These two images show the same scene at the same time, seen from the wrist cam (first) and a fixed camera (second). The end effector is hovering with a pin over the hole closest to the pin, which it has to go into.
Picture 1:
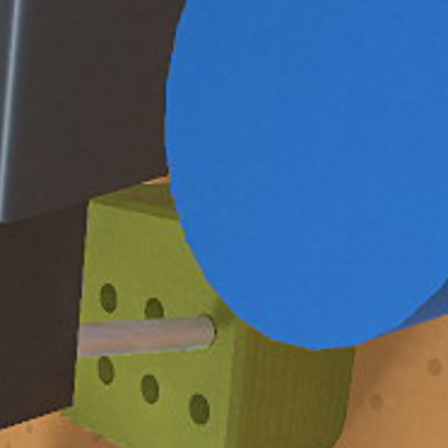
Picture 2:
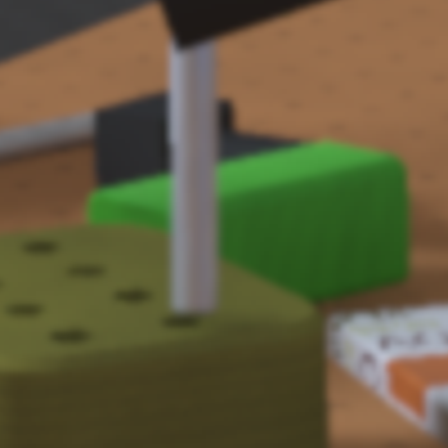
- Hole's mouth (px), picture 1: [205, 330]
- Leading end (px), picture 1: [207, 331]
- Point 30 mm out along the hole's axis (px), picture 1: [47, 356]
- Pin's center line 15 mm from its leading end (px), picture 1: [127, 337]
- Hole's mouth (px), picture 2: [184, 321]
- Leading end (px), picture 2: [194, 313]
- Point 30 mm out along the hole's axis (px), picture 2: [176, 51]
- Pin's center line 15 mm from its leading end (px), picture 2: [194, 176]
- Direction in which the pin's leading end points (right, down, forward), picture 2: [0.02, 0.99, 0.11]
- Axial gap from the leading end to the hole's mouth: 1.3 mm
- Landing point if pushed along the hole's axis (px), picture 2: [195, 325]
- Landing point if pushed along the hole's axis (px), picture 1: [213, 330]

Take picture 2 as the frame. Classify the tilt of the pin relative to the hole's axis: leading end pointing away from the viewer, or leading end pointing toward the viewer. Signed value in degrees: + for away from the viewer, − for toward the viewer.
-4.5

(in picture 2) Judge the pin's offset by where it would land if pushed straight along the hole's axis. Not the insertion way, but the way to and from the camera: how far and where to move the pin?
1.7 mm farther from the camera

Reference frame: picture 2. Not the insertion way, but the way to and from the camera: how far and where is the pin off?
1.7 mm too close to the camera

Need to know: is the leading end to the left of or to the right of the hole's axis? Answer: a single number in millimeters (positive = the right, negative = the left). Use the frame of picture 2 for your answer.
1.1

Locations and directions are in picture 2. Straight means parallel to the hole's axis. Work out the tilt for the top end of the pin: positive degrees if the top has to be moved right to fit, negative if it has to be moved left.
-1.6°
